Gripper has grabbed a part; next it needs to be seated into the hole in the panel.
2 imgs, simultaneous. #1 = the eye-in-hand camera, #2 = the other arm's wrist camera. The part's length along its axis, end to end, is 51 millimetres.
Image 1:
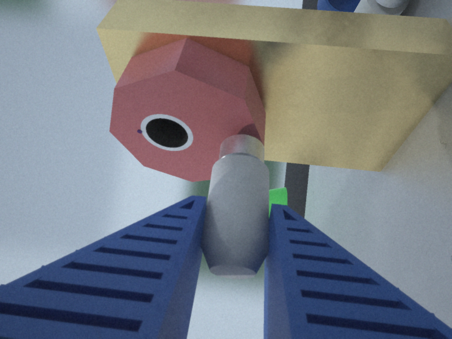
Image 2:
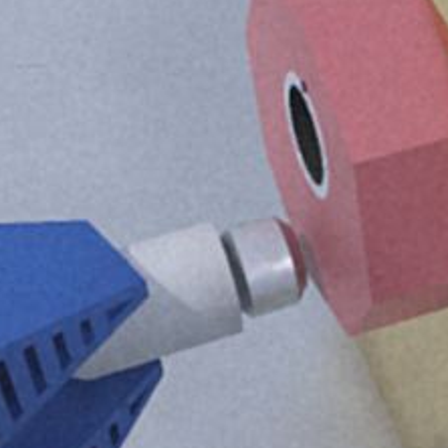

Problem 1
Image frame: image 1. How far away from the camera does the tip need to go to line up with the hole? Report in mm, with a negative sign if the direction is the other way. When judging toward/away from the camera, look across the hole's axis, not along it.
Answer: 7
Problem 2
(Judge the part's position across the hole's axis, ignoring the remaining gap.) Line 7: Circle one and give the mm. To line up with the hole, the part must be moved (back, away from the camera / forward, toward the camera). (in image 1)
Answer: Back, away from the camera, 7 mm
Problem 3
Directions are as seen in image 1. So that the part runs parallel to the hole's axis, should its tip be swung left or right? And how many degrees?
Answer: Right, 1.5°
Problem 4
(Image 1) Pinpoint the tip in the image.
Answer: (242, 144)
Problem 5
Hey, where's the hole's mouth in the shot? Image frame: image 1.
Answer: (167, 133)
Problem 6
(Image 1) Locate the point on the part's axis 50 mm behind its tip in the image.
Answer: (232, 270)
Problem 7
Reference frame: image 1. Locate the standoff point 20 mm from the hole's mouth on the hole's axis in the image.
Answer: (154, 172)
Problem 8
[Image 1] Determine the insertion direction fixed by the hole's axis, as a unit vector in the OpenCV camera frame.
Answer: [0.12, -0.80, 0.58]
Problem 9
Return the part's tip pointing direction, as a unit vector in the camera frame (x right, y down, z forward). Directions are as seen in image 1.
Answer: [0.09, -0.81, 0.58]
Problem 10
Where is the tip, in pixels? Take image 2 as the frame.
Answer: (296, 255)
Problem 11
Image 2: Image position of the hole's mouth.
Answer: (305, 135)
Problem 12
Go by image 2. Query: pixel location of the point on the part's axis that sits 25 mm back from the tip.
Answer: (169, 294)
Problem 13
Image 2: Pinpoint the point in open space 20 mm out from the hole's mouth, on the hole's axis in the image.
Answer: (192, 166)
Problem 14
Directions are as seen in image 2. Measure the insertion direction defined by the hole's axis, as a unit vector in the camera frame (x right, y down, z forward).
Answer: [0.95, -0.26, 0.15]
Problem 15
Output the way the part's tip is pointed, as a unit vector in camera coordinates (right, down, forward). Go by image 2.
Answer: [0.95, -0.28, 0.13]
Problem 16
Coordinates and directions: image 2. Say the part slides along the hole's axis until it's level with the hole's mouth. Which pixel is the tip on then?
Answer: (308, 251)
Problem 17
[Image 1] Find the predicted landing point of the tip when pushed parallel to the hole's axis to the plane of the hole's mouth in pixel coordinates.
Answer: (243, 140)
